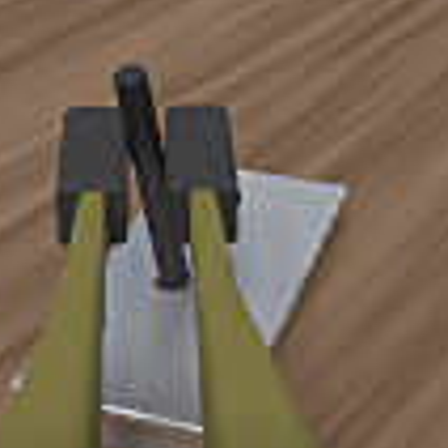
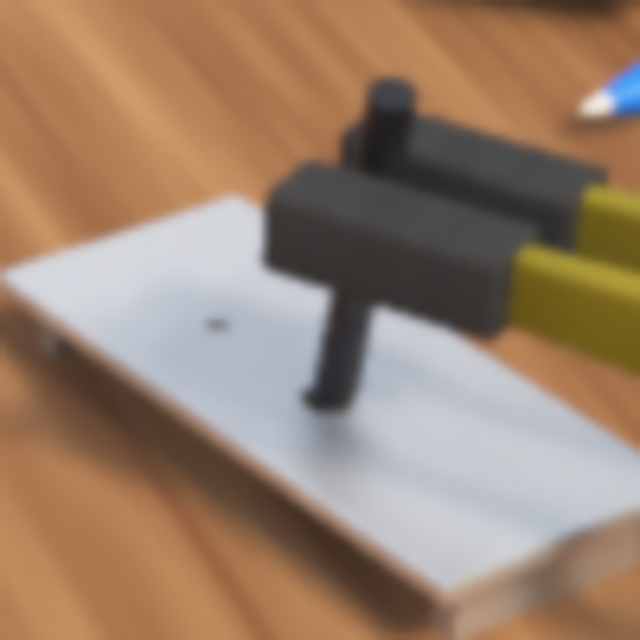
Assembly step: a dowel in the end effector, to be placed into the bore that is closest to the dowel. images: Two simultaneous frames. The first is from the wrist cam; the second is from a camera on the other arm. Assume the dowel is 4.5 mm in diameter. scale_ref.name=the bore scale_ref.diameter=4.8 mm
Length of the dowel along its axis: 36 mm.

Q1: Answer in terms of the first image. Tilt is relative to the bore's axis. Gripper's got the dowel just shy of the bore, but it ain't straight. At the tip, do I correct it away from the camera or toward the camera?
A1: Toward

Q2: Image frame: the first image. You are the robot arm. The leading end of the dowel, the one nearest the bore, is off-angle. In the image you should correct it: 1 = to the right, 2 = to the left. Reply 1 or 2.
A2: 2

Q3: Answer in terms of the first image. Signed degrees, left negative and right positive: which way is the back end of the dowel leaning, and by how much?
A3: -9°

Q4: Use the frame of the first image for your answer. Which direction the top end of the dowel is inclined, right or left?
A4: It is inclined to the left.
